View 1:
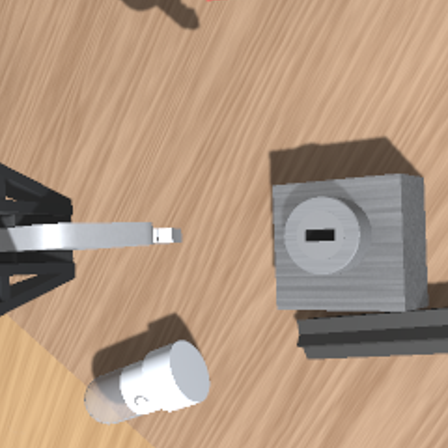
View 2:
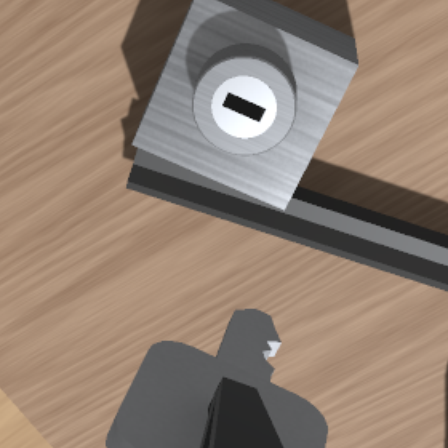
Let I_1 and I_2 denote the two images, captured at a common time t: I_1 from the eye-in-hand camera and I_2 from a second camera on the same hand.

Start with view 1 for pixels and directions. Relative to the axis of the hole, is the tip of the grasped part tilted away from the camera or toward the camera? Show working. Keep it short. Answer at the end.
If it were straight, the grasped part would be seen about 33° from end-on
It's seen about 40° from end-on
Its back end leans 40 - 33 = 7° away from the camera, so its tip points toward the camera
Answer: Toward
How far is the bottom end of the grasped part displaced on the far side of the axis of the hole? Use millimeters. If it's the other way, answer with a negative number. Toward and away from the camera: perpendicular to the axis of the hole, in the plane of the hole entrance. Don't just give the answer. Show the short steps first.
View 1: tip at (176, 235), hole at (319, 235)
View 2: tip at (259, 319), hole at (244, 107)
Let g be the gap along the axis, d the offset away from view 1's camera, and s the offset downward in view 1
s ≈ 0.0 mm
In view 1 it looks 27.5 mm out along the axis: 0.39 g + 0.92 d = 27.5
In view 2 it looks 31.4 mm out along the axis: 0.33 g - 0.3 d + 0.89 s = 31.4
Solving: g = 88.3 mm, d = -7.5 mm
Answer: -7.5
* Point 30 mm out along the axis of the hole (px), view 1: (273, 235)
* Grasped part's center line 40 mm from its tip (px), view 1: (22, 240)
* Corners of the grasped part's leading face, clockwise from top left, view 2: (256, 308), (271, 315), (263, 330), (248, 323)
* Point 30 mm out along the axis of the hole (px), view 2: (236, 158)
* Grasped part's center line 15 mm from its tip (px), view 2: (244, 368)
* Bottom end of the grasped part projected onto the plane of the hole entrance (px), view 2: (273, 122)
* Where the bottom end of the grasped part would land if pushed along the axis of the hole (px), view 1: (344, 235)
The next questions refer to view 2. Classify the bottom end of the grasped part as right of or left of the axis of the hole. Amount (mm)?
Right, 6.9 mm
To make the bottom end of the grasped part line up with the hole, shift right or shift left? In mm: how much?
Left, 6.9 mm
